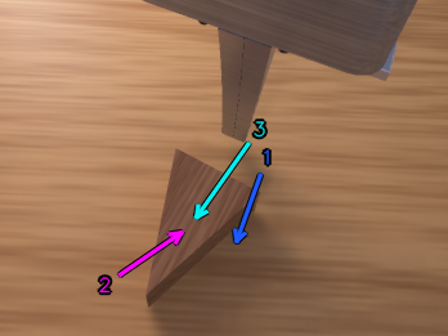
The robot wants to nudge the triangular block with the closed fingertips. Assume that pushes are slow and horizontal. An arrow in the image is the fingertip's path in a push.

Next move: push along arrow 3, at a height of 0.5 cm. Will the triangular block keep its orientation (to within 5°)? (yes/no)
yes

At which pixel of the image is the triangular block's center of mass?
(195, 215)

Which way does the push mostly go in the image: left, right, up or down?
down

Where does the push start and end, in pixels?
From (248, 143) to (196, 217)
